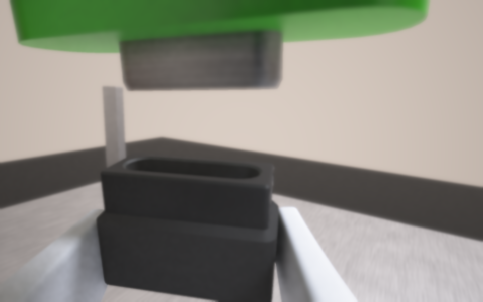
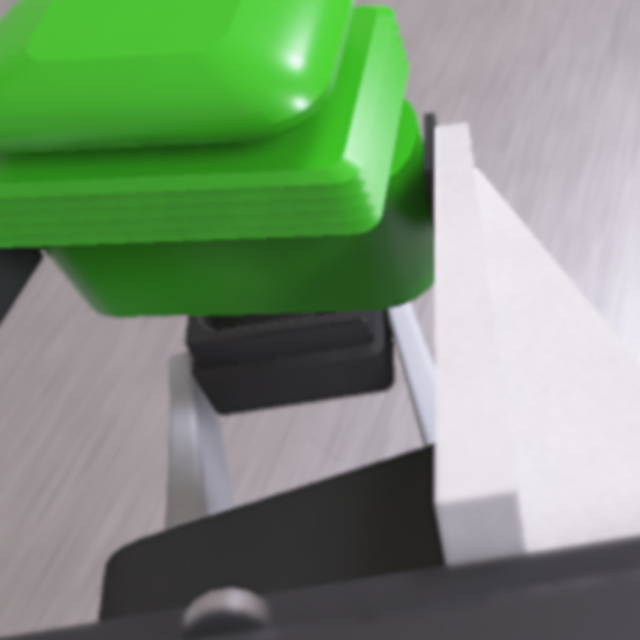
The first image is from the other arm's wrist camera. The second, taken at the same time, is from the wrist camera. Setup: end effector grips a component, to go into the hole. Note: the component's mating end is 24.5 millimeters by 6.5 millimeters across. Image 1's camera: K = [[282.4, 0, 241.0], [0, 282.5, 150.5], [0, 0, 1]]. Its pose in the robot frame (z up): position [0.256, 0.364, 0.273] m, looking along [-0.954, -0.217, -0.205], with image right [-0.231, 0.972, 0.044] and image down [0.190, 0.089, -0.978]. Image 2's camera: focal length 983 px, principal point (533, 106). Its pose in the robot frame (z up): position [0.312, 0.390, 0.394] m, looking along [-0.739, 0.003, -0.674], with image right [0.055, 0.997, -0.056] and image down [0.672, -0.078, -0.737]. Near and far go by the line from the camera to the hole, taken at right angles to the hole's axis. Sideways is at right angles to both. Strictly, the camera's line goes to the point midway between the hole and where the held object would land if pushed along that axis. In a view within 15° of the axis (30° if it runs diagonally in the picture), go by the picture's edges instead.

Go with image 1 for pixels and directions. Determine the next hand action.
Swing the component's rear end 2° right and 3° closer to the camera, pivoting on its tip. Twist it 10° counterclockwise, as seen from its rear end. Move the component 1.3 mm left and 8.3 mm farther from the camera. Then push it straight in.
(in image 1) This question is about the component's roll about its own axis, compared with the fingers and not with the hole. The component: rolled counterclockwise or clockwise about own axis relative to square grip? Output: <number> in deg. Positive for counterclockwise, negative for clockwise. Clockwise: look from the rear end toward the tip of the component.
-10
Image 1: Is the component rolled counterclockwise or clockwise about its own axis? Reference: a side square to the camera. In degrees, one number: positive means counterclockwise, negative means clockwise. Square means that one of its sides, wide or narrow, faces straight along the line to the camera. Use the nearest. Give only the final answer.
-27
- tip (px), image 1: (198, 89)
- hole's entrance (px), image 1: (191, 166)
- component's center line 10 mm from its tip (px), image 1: (194, 15)
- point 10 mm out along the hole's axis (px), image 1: (190, 113)
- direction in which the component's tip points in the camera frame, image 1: [0.02, 0.97, 0.23]
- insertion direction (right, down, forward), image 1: [-0.03, 0.96, 0.28]
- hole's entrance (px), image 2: (276, 301)
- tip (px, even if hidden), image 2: (276, 287)
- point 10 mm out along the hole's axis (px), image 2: (261, 268)
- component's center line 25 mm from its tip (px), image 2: (223, 181)
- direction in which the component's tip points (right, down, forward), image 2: [0.11, 0.70, 0.70]
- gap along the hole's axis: 14.8 mm
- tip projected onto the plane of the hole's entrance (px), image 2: (298, 336)
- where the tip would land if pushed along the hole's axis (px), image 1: (200, 183)
